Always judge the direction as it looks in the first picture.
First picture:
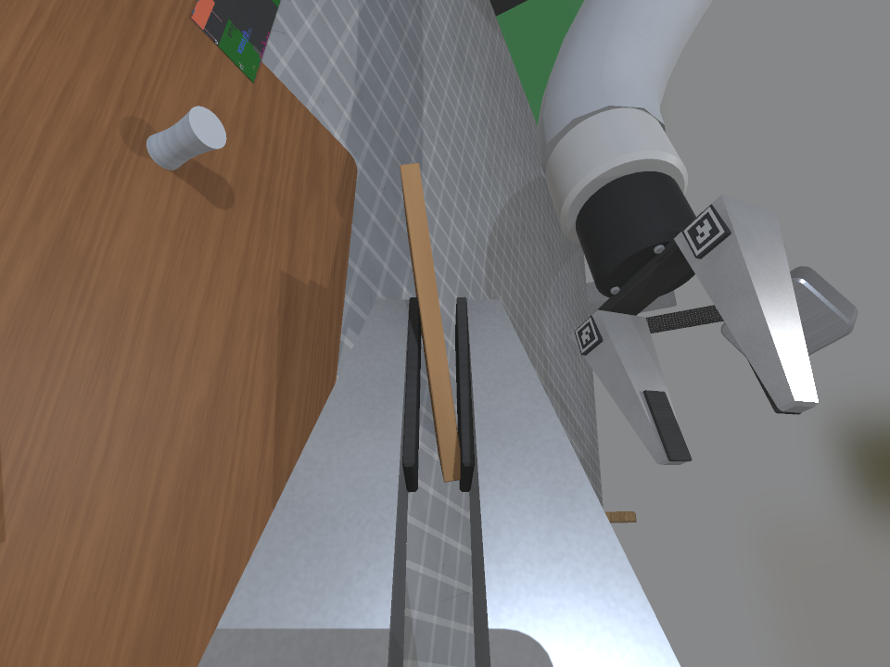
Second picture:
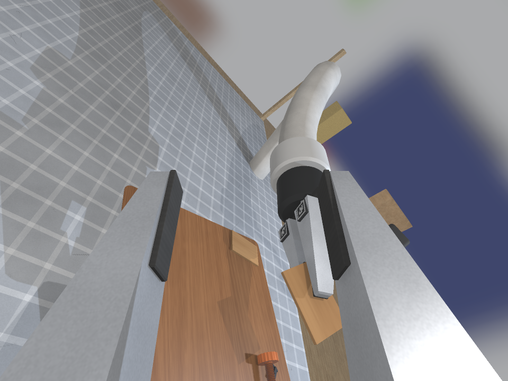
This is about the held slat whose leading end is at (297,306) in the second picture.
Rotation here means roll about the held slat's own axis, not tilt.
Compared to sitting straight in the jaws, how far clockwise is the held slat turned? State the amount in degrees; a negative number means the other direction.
-8
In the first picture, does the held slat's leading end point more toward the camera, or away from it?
away
